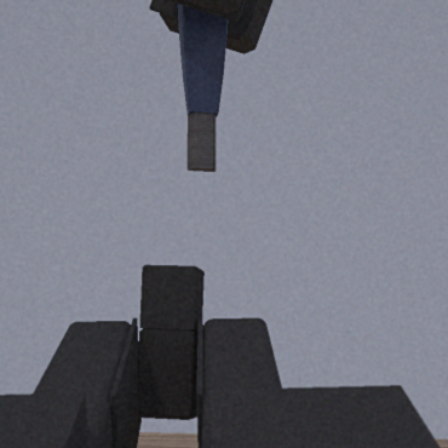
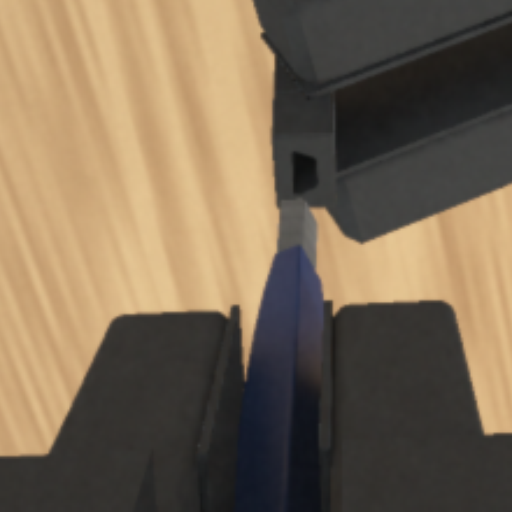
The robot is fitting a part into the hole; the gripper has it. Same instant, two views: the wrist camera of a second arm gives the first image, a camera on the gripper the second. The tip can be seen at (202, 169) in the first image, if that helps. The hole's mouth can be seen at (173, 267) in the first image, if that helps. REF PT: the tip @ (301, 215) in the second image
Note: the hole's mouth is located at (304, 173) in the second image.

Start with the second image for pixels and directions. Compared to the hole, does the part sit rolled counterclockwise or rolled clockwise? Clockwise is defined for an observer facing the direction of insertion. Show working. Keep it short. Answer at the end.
Across its tip, its midline runs from (290, 219) to (311, 211)
Matched to the hole, that would run from (289, 215) to (312, 215)
So it's rolled about 22° counterclockwise
=> Counterclockwise

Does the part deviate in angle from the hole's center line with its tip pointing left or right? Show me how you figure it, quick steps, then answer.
Tip at (301, 215)
30 mm back along its center line: (289, 416)
If it were straight, that would be at (299, 402)
The difference has a component of 10.0 px left
At about 12.45 px/mm, that's 10.0 / 12.45 = 0.8 mm
Its tail end leans asin(0.8 / 30) = 2° that way, so its tip points right
=> Right

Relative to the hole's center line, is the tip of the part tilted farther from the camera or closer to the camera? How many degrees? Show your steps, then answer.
If it were straight, the part would be seen about 30° from end-on
It's seen about 33° from end-on
Its tail end leans 33 - 30 = 3° farther from the camera, so its tip points closer to the camera
=> Closer, 3 deg

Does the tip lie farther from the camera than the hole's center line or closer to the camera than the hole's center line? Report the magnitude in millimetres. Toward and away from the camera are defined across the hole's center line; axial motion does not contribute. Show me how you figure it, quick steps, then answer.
The second image: tip at (301, 215), hole at (304, 173)
The first image: tip at (202, 169), hole at (173, 267)
Let g be the gap along the axis, d the offset away from the second image's camera, and s the offset to the right in the second image
s ≈ -0.3 mm
In the second image it looks 4.0 mm out along the axis: 0.48 g + 0.88 d = 4.0
In the first image it looks 15.7 mm out along the axis: 0.99 g - 0.03 d + 0.1 s = 15.7
Solving: g = 15.8 mm, d = -4.1 mm
=> Closer, 4.1 mm

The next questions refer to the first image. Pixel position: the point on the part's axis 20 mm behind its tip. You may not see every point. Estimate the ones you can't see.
(203, 47)

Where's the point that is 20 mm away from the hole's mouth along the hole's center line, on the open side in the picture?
(179, 143)

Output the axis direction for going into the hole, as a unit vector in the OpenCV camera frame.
[-0.04, 1.00, -0.04]

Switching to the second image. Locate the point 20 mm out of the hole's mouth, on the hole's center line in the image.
(303, 275)

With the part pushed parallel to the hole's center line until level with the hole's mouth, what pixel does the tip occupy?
(301, 138)

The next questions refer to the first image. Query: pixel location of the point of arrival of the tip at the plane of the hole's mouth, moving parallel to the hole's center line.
(198, 267)

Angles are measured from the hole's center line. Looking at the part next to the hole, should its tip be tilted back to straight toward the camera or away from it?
Its tip should be tilted back away from the camera.

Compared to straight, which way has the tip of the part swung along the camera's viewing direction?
Toward the camera
